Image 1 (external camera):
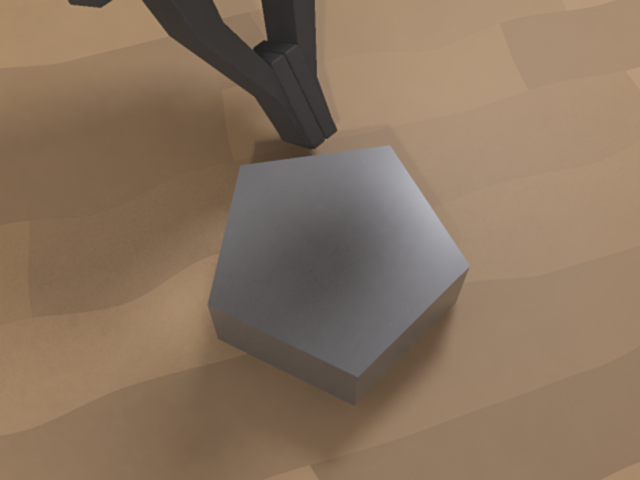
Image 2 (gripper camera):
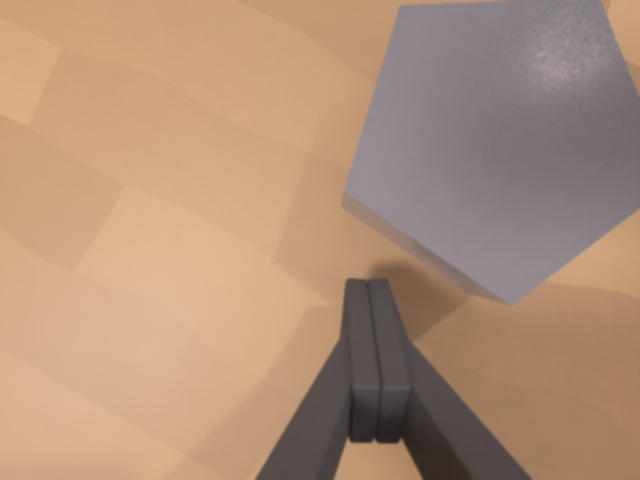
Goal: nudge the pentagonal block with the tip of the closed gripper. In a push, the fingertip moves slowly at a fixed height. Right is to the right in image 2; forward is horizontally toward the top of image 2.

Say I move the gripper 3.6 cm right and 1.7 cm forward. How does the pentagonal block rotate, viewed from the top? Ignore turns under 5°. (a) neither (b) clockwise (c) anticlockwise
c
